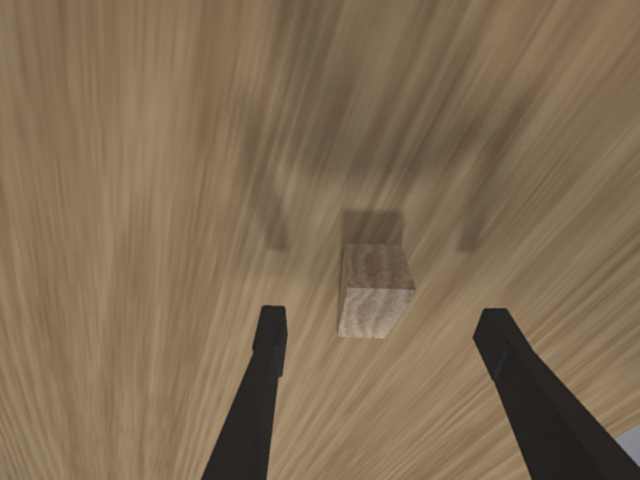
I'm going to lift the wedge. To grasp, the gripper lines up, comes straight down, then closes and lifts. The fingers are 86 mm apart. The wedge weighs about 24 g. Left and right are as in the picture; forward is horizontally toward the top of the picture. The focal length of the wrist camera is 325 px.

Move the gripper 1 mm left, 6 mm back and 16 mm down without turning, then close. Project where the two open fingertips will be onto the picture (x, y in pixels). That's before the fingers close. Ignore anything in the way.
(288, 306) and (459, 308)

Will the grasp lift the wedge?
Yes
